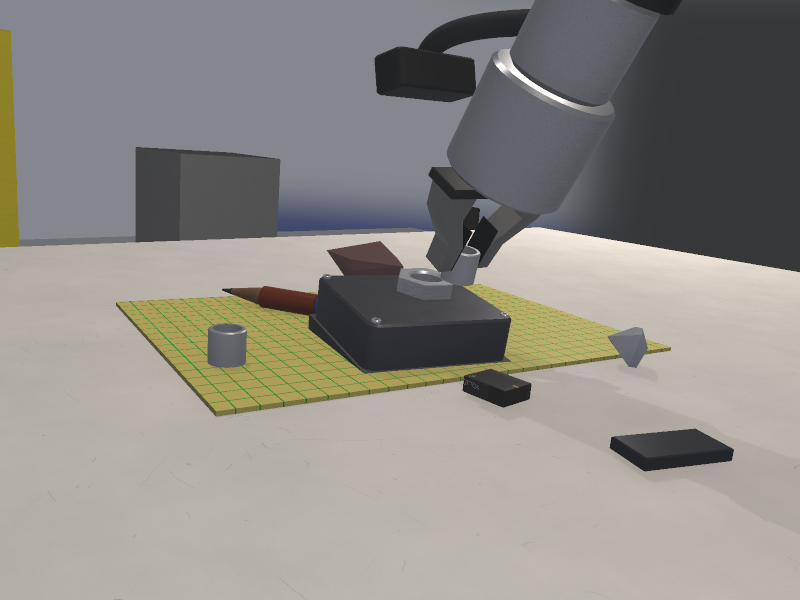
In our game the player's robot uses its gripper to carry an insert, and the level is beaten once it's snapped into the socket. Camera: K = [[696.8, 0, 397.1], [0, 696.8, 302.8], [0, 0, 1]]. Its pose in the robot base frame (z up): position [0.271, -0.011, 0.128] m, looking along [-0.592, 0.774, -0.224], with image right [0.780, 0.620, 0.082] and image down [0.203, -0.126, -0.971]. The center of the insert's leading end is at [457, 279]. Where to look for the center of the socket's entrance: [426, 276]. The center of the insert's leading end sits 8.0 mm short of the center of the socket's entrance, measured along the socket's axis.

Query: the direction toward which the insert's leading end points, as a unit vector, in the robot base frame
[-0.18, 0.06, -0.98]
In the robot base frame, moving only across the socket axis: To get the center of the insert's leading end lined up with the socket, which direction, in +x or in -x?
-x
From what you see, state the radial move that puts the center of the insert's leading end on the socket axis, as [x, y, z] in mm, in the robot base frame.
[-29.4, 9.2, 3.4]
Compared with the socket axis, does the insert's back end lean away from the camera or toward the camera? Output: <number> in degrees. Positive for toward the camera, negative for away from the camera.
3
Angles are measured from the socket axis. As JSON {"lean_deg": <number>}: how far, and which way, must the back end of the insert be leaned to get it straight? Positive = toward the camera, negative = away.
{"lean_deg": -3}
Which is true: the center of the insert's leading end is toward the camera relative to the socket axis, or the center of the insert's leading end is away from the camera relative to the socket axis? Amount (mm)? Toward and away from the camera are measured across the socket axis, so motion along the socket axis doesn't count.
Unclear from this view: somewhere between 32.0 mm toward and 21.0 mm toward. I'd look again from closer, or from another side.
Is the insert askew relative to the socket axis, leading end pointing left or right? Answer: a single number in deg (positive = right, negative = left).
-3
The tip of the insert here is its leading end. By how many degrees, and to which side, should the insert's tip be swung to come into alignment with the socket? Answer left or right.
3 degrees, right
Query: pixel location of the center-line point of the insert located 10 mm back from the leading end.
[460, 264]
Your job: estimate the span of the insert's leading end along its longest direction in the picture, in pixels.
34 px
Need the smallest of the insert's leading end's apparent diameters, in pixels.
11 px
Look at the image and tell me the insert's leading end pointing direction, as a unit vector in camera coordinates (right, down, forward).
[-0.18, 0.91, 0.38]
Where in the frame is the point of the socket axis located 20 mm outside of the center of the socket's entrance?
[430, 246]
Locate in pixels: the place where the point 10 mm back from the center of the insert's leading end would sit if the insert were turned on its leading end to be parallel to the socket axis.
[459, 263]
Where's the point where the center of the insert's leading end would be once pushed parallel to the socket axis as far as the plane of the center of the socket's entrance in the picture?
[454, 291]
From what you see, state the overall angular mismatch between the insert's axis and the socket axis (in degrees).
5 deg
